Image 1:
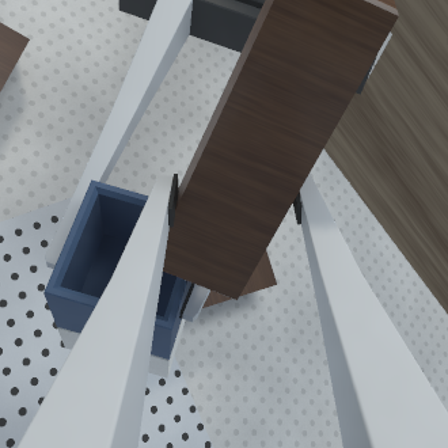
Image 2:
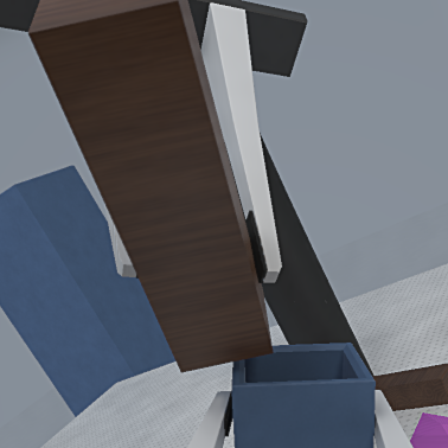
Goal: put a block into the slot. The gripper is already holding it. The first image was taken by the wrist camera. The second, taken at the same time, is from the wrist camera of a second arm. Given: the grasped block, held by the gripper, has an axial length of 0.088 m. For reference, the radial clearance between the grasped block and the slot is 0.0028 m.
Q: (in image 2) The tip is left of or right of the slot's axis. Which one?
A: left

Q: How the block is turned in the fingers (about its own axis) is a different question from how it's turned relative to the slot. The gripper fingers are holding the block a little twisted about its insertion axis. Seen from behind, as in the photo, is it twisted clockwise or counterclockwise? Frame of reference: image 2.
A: Clockwise

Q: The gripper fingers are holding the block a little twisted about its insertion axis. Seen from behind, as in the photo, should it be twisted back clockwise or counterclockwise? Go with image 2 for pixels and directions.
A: Counterclockwise

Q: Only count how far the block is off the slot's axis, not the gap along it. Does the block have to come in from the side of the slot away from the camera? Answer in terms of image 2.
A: No

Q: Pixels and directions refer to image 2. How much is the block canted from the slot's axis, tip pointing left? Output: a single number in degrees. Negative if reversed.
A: -10

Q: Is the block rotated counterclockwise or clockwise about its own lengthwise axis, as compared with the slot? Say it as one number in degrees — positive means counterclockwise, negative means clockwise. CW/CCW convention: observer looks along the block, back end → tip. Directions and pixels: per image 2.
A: 1

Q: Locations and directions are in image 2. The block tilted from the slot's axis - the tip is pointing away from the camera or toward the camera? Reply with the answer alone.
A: away

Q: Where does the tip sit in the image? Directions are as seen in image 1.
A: (199, 256)

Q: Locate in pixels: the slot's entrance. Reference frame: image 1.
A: (129, 251)

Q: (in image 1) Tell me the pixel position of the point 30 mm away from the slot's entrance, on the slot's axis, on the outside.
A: (126, 206)

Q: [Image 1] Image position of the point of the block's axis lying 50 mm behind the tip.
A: (273, 111)

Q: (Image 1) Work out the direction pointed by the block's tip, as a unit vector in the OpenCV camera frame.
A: [-0.39, 0.79, 0.47]

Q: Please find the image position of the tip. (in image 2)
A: (224, 332)

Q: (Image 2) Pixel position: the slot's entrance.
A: (298, 361)

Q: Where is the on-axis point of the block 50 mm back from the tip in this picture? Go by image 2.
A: (171, 176)

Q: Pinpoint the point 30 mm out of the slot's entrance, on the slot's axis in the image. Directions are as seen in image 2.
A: (296, 256)

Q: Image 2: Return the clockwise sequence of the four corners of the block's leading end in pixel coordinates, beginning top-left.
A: (183, 312), (261, 296), (270, 353), (185, 371)

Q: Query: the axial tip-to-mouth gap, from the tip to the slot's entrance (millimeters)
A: 9.6 mm

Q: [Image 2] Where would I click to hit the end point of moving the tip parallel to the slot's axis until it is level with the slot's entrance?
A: (226, 365)

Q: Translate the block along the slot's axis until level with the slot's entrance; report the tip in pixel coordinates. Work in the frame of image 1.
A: (197, 268)

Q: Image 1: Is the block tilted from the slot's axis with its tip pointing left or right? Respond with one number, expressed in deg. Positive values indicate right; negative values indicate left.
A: -18

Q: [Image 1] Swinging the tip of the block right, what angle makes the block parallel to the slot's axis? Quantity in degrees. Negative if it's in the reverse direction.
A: 18
